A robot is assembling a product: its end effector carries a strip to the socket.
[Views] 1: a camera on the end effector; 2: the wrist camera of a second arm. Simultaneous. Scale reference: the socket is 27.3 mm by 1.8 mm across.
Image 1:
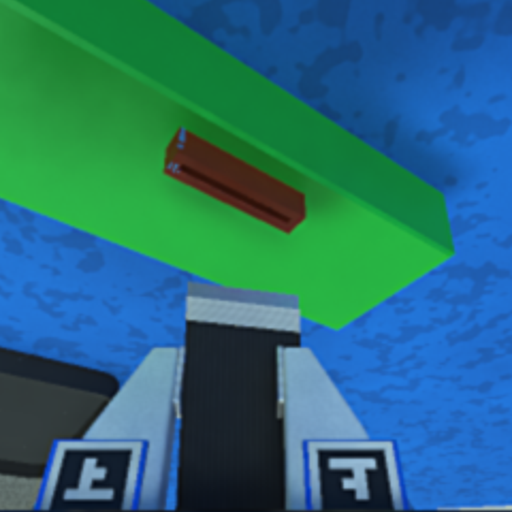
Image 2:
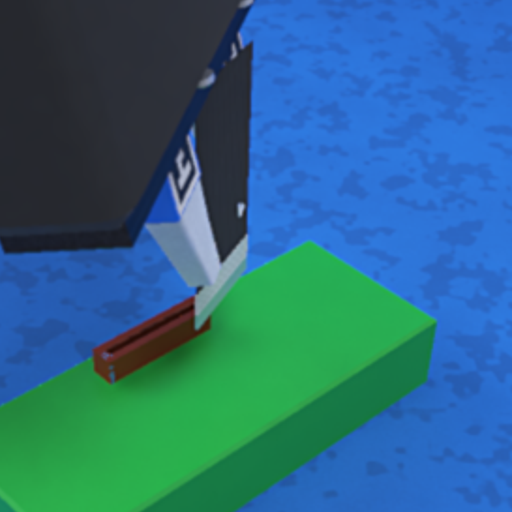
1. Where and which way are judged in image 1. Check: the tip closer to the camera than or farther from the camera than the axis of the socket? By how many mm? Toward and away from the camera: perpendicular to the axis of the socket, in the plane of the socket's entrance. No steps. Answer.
farther, 16.8 mm
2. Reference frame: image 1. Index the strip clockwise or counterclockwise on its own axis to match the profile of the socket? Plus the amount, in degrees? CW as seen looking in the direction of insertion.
clockwise, 22°
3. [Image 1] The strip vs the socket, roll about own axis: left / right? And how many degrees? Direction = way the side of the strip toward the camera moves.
left, 22°
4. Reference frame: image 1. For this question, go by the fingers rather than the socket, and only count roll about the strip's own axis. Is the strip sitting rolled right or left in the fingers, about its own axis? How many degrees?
right, 13°
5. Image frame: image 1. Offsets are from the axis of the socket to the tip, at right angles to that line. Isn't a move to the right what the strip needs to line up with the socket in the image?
No
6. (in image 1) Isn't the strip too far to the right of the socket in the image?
Yes
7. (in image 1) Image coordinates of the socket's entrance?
(238, 196)
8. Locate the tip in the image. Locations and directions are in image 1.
(244, 289)
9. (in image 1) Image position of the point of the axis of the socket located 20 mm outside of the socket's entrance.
(237, 272)
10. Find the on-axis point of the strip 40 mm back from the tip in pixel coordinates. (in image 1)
(243, 453)
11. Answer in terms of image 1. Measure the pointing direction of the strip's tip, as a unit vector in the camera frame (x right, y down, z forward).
[-0.01, -0.90, 0.43]
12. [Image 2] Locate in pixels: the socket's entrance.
(153, 327)
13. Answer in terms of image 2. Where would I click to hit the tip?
(221, 297)
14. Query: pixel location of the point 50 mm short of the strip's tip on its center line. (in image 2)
(224, 106)
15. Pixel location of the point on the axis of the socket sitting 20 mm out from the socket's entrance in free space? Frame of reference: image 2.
(150, 261)
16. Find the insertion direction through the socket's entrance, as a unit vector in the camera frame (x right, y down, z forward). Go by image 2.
[-0.04, 0.73, 0.68]
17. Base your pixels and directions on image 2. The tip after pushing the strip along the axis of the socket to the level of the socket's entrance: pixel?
(221, 336)
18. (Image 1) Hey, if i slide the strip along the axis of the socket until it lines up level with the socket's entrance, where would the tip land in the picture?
(244, 248)
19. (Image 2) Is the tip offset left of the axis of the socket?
no
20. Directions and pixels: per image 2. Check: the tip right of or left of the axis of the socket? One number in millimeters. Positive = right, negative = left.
+16.5
